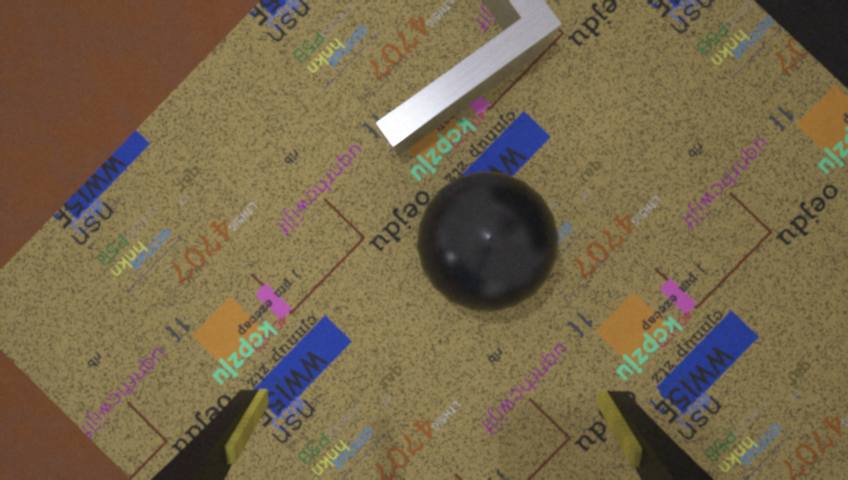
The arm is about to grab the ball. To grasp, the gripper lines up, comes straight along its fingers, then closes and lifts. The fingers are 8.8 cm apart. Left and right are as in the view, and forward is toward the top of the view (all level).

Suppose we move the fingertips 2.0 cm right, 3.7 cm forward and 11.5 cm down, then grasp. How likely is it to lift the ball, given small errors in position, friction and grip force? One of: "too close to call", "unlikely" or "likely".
too close to call
